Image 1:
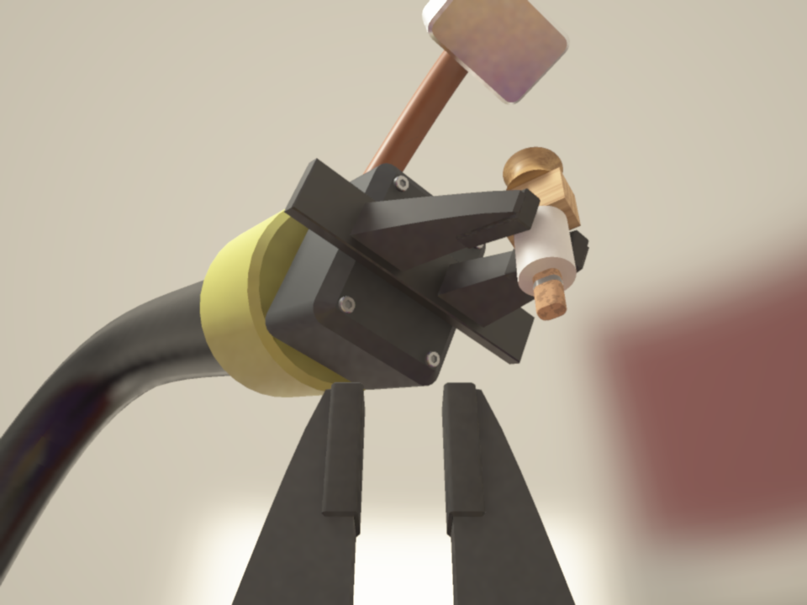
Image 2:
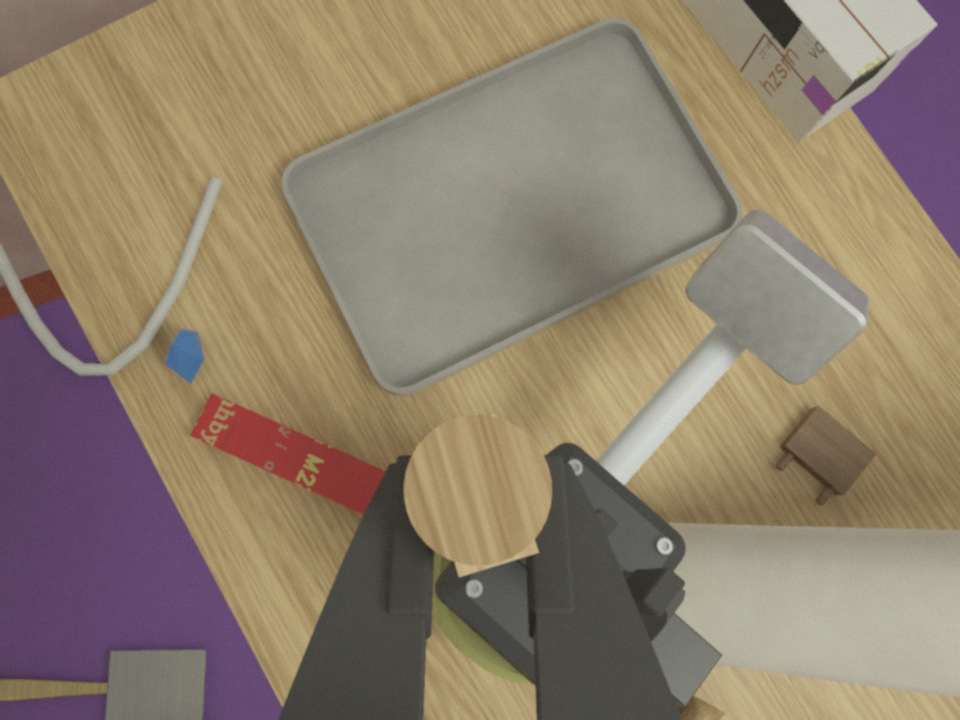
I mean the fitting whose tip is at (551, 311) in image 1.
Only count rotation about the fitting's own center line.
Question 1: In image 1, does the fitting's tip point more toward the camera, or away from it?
toward
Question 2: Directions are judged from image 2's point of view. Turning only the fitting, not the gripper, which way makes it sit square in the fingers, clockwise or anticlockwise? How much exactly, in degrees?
clockwise, 17°
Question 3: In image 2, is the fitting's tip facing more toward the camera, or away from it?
away
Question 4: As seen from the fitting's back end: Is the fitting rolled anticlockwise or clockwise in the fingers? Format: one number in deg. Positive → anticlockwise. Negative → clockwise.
17
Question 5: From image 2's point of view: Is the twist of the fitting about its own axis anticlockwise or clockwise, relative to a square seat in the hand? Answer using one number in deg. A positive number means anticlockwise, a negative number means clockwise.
17
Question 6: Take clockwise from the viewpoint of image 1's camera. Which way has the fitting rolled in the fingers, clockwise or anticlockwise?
clockwise
